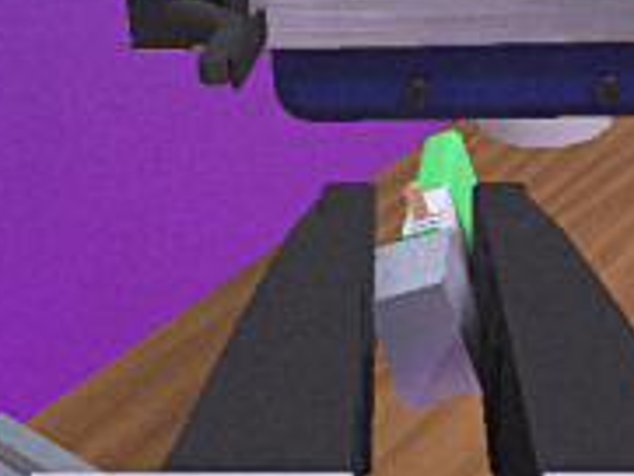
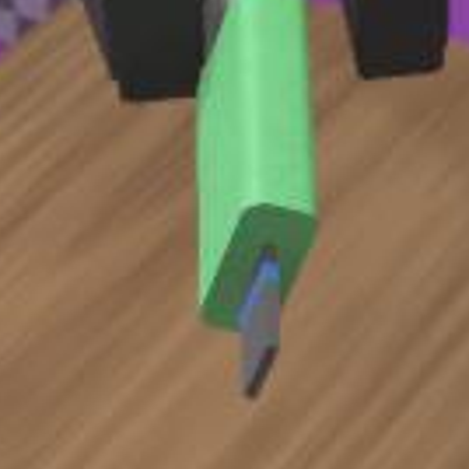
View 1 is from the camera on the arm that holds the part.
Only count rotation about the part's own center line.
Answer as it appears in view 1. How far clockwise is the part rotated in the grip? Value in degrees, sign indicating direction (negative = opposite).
-20
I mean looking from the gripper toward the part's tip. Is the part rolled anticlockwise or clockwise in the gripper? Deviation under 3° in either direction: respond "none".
Anticlockwise
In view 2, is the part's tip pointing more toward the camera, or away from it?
Toward
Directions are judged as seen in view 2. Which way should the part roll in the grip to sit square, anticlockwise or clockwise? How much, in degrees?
Anticlockwise, 20°
